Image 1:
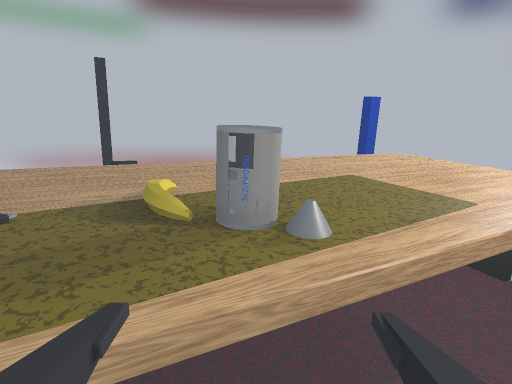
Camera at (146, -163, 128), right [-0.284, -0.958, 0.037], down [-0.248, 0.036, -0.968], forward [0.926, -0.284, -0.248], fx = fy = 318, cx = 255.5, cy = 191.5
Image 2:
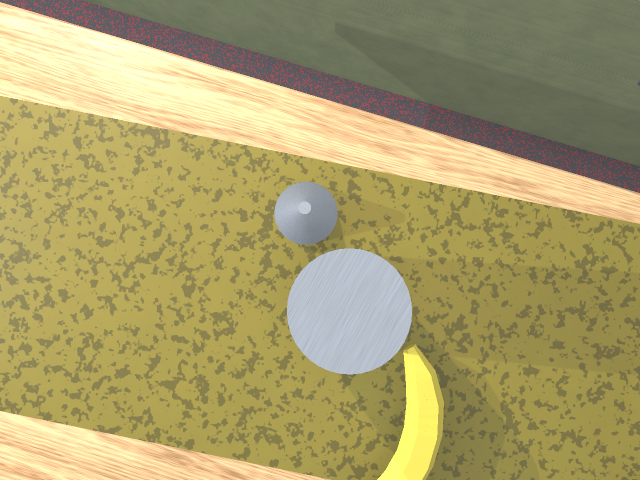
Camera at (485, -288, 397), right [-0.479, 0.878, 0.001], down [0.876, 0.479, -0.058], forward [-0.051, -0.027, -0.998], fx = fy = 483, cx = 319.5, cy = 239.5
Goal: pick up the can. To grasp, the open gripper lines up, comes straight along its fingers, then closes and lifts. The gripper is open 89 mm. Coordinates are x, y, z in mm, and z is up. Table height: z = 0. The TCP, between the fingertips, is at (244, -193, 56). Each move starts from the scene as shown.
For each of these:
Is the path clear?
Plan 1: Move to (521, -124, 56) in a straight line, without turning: Yes
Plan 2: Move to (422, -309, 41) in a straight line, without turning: Yes
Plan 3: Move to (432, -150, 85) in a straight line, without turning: Yes
